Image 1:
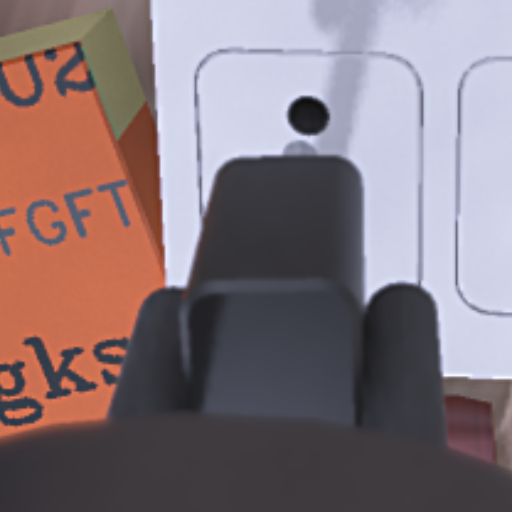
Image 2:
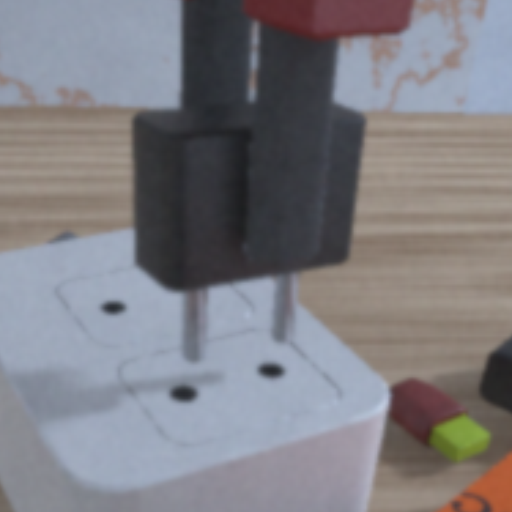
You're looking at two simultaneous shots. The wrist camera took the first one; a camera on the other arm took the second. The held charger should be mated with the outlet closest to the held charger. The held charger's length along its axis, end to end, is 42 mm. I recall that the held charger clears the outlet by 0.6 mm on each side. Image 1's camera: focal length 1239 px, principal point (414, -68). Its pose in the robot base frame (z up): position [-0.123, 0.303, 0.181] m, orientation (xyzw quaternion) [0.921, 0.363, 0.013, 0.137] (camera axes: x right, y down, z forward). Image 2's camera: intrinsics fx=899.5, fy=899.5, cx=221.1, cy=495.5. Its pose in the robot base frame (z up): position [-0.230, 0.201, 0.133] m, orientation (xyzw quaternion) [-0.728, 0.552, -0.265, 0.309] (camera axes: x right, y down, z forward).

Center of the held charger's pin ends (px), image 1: (302, 221)
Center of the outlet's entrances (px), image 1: (309, 182)
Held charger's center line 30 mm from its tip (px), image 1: (284, 374)
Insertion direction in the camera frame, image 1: [0.07, -0.26, 0.96]
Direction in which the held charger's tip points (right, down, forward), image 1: [-0.03, -0.31, 0.95]
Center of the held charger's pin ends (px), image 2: (238, 348)
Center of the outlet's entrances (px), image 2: (228, 381)
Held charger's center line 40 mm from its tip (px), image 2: (251, 124)
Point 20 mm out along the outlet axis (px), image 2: (233, 288)
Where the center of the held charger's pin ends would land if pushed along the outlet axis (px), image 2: (236, 379)
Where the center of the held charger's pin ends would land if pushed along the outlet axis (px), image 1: (310, 195)
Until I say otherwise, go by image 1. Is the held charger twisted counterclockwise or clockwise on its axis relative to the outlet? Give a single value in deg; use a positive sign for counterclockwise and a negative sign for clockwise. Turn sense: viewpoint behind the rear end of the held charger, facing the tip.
0
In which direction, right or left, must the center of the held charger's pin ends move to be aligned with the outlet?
Left
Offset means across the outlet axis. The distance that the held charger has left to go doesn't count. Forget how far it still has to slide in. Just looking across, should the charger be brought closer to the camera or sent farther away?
closer
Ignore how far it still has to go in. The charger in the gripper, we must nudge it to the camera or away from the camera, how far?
To the camera, 1.8 mm.
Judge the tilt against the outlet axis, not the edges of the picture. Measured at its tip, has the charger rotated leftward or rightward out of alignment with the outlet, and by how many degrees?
Leftward, 6°
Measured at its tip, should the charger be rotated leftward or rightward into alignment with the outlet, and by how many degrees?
Rightward, 6°
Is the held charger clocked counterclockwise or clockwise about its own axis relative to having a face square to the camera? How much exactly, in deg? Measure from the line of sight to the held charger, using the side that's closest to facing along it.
Counterclockwise, 7°
